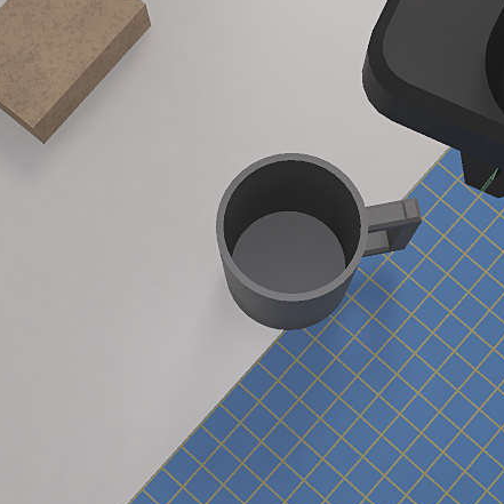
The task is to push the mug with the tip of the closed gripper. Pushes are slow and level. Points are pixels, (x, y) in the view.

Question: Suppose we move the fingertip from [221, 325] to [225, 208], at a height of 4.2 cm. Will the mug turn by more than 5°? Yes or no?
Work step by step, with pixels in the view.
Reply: In the view, it goes mostly up.
The center of mass is at [301, 249].
The push's line passes left of the center of mass.
Pushing up, left of the center of mass, turns it clockwise.
Answer: Yes
